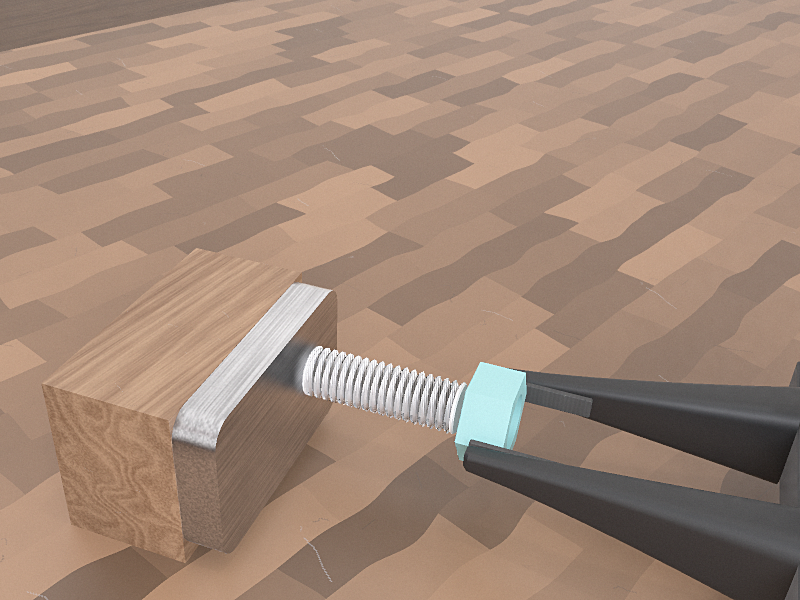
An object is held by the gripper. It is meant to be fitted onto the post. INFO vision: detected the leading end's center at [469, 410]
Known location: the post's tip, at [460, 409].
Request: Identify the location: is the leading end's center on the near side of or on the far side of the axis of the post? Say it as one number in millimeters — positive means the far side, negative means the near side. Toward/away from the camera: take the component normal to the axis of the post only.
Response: 0

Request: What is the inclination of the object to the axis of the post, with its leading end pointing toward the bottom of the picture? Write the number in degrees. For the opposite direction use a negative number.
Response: 0

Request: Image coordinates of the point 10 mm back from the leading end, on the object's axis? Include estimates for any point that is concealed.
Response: [495, 417]

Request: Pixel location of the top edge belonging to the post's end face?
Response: [466, 385]

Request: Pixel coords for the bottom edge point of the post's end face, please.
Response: [454, 433]

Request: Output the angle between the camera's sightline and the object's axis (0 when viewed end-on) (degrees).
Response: 80

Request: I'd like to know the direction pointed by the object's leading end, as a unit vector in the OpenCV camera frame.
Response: [-0.94, -0.22, 0.27]

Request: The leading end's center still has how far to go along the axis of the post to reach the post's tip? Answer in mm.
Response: 3 mm

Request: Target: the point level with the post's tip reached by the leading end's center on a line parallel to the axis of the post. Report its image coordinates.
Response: [460, 408]

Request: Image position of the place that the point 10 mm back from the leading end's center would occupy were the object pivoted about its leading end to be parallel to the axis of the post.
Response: [495, 417]
